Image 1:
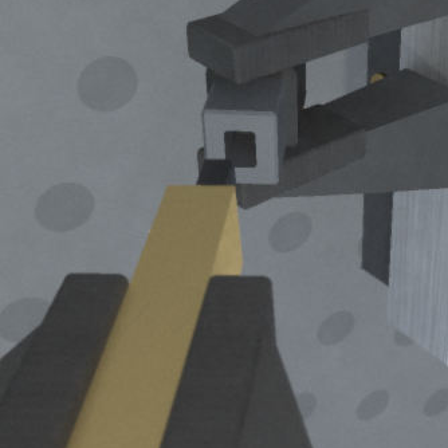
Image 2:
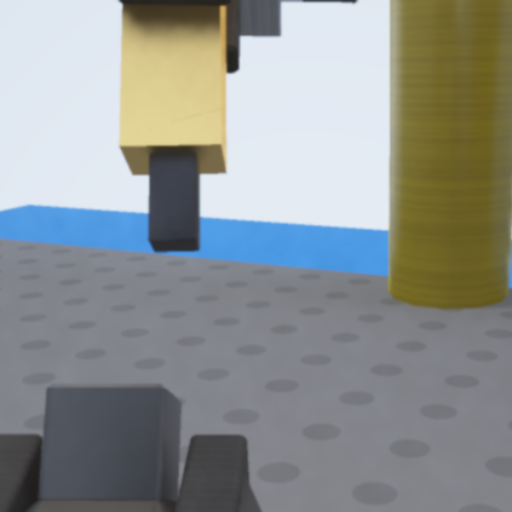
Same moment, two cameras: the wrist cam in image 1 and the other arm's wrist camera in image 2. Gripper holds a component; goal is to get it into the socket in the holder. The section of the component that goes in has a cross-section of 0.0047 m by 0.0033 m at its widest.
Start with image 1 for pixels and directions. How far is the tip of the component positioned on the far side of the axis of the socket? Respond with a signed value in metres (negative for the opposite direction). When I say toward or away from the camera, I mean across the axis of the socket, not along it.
-0.0047

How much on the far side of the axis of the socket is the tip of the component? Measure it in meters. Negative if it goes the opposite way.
-0.0047

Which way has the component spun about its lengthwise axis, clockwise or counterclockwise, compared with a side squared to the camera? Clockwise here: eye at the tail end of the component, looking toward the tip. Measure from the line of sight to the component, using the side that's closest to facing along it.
Counterclockwise

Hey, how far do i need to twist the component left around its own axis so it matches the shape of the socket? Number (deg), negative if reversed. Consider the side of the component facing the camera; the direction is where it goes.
-2

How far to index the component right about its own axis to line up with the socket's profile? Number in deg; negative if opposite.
2

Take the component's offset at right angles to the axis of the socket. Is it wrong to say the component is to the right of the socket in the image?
Yes

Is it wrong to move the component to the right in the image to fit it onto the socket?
No

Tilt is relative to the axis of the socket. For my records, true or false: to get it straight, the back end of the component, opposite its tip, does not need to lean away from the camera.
True

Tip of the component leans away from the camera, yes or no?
No

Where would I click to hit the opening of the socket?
[240, 149]

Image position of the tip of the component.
[221, 176]

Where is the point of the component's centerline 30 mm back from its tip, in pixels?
[161, 375]

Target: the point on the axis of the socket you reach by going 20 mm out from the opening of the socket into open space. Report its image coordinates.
[213, 240]

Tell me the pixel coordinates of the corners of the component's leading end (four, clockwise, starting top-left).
[203, 158], [234, 158], [237, 193], [208, 193]

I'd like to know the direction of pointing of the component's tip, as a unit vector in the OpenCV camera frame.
[0.00, -0.55, 0.83]

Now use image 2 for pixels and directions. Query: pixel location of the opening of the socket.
[117, 391]

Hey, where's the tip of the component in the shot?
[174, 246]

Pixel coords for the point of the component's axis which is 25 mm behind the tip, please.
[176, 21]

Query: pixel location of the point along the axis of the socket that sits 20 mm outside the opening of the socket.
[128, 194]

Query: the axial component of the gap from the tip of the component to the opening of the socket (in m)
0.0144 m

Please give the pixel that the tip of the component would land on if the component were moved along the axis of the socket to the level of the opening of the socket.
[168, 391]

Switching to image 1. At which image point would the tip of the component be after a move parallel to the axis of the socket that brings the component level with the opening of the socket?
[239, 116]

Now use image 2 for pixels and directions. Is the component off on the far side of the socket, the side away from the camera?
No

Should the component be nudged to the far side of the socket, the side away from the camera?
Yes
